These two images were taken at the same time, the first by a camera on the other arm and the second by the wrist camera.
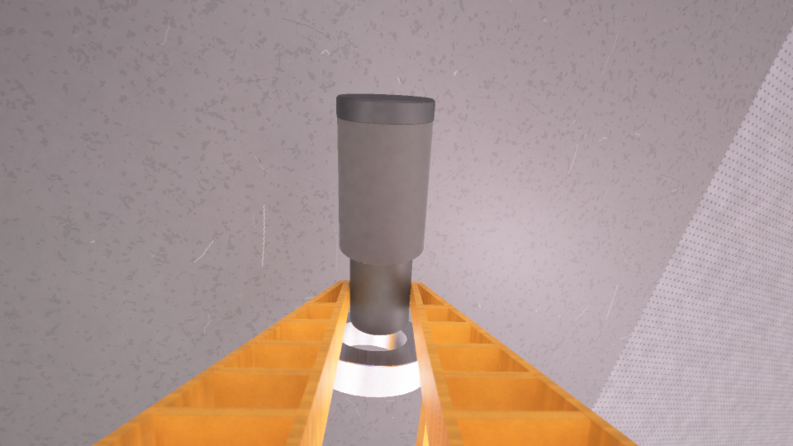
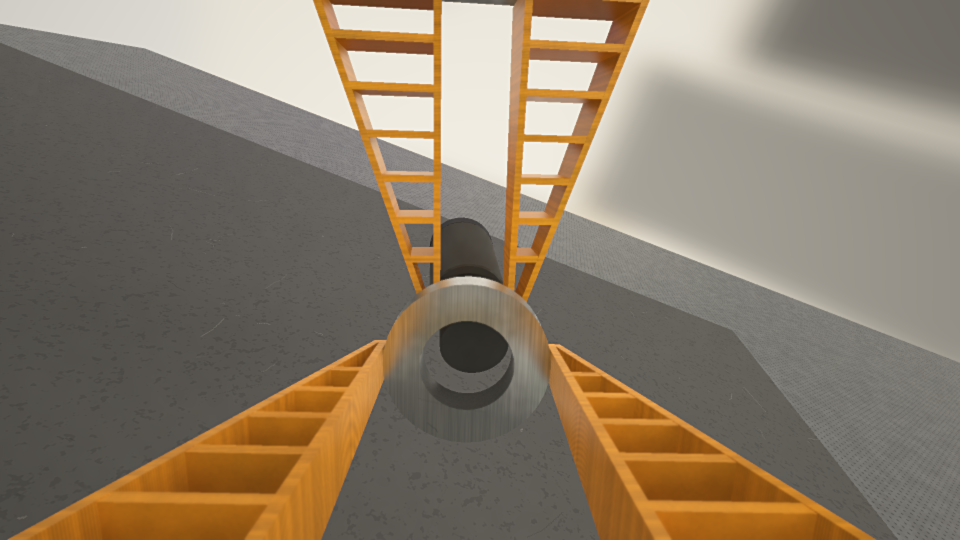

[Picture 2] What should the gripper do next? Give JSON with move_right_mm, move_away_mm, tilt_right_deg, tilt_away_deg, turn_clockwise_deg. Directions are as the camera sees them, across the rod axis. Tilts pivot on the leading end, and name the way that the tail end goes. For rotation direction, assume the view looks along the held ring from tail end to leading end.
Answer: {"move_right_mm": 2.5, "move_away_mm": 2.8, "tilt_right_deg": 3, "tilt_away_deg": 16, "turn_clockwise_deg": 0}
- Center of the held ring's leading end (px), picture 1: (371, 334)
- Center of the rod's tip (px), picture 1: (379, 316)
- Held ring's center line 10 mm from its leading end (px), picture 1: (368, 358)
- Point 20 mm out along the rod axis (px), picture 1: (378, 356)
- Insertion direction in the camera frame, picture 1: [0.04, -0.93, -0.37]
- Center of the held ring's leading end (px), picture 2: (467, 352)
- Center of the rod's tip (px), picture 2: (474, 345)
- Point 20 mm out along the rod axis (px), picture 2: (479, 386)
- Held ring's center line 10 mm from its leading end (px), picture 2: (467, 365)
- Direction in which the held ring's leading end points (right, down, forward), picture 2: [-0.02, -0.19, 0.98]
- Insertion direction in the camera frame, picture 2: [-0.09, -0.45, 0.89]
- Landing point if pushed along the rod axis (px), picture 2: (466, 339)
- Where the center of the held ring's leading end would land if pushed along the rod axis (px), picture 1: (372, 320)
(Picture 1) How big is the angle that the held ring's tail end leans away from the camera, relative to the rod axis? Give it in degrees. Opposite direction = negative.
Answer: -15
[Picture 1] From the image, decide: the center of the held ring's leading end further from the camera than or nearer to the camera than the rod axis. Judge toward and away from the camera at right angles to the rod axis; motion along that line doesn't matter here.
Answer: Nearer
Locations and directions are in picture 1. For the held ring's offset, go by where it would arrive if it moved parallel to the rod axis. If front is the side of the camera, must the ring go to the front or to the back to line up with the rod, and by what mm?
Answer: To the back, 2.4 mm.
